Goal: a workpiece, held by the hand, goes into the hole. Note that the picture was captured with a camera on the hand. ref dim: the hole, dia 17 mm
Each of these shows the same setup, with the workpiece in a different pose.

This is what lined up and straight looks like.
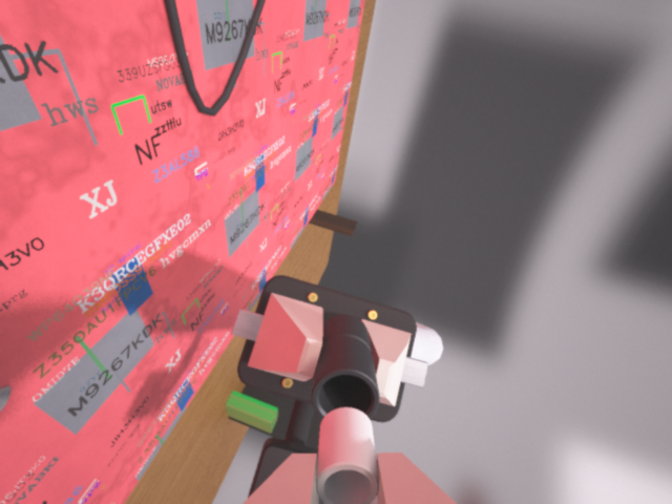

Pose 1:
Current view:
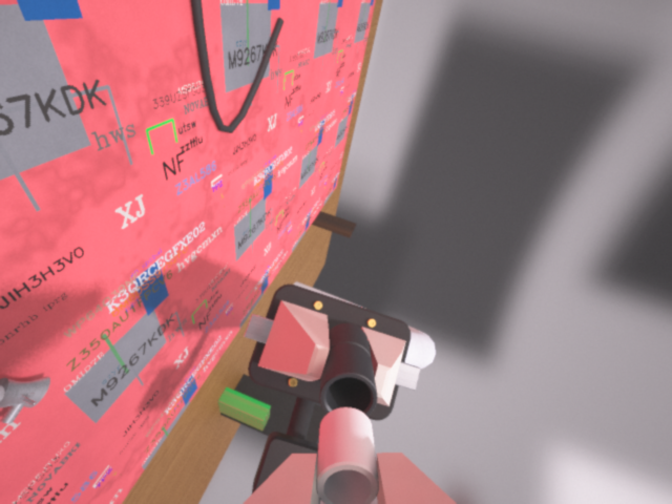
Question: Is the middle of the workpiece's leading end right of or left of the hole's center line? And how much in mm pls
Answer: left, 1.2 mm
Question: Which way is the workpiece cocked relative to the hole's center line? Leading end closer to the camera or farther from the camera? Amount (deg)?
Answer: 0°
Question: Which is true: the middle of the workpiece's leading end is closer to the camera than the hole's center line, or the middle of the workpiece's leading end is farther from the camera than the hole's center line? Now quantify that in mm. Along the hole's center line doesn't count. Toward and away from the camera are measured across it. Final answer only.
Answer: closer, 11.8 mm
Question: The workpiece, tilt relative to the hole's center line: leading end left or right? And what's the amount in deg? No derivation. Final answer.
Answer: 0°
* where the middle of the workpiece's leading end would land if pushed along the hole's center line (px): [344, 370]
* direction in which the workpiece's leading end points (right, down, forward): [0.01, -0.25, 0.97]

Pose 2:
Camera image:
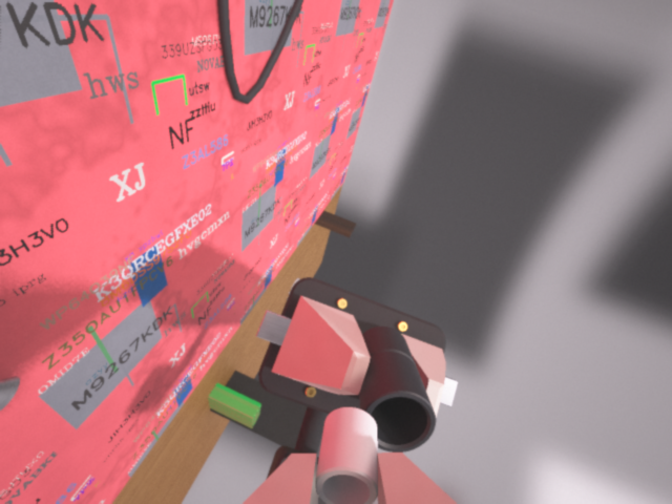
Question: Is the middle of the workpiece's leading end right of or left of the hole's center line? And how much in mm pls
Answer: left, 13.7 mm
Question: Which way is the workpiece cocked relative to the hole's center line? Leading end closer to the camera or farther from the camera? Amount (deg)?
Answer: closer, 5°
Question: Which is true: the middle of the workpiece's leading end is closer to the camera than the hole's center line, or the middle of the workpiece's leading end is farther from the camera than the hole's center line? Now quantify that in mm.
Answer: closer, 4.3 mm
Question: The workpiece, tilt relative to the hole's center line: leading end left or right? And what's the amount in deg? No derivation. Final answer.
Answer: right, 6°
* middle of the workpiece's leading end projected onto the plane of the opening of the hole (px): [350, 416]
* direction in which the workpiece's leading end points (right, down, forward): [0.11, -0.34, 0.93]

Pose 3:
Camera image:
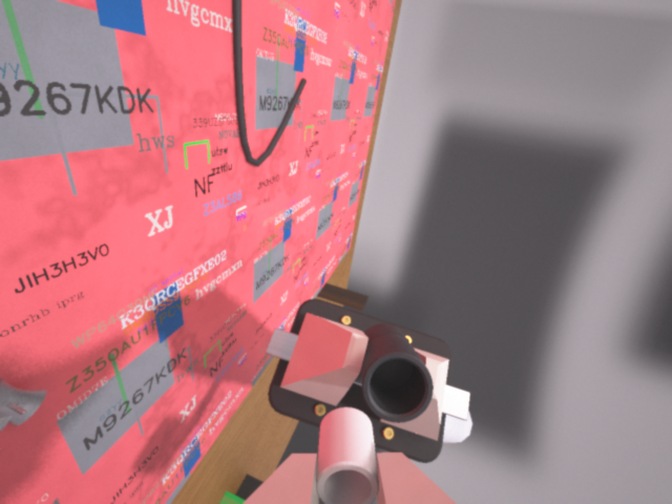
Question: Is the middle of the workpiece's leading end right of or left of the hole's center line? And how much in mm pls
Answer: left, 16.7 mm
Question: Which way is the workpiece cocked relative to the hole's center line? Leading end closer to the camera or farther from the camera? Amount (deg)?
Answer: closer, 15°
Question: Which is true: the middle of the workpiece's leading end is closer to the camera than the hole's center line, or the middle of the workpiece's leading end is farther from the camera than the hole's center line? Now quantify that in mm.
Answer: farther, 5.6 mm
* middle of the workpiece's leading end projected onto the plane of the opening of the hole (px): [346, 413]
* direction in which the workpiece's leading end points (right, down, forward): [0.01, -0.25, 0.97]

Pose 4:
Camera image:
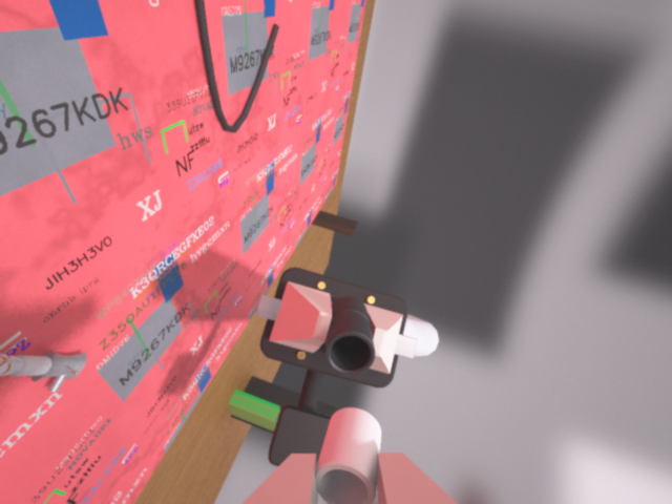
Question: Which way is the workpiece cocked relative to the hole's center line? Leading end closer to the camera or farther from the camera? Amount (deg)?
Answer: 0°
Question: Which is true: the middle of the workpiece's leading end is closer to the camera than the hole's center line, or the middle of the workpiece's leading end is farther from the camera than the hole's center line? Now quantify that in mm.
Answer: closer, 5.7 mm
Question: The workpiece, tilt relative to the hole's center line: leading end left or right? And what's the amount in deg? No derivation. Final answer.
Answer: right, 12°
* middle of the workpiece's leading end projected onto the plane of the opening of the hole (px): [349, 342]
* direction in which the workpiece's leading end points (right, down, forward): [0.21, -0.26, 0.94]

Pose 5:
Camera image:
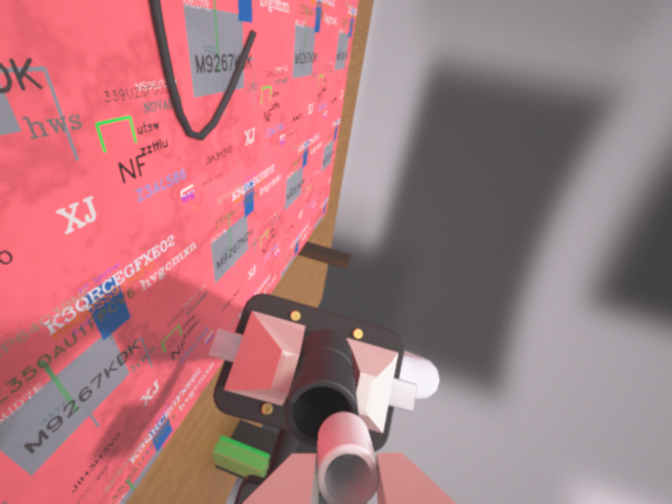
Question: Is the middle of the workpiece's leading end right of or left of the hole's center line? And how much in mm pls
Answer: right, 6.3 mm
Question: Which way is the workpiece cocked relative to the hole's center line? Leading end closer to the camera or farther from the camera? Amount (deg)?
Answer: farther, 12°
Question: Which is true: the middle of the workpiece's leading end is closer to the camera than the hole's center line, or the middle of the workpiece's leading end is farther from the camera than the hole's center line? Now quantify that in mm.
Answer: farther, 4.7 mm
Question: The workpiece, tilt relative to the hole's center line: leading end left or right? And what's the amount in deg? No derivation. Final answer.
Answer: left, 2°
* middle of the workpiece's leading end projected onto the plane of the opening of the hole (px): [343, 430]
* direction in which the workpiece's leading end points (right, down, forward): [-0.04, 0.06, 1.00]
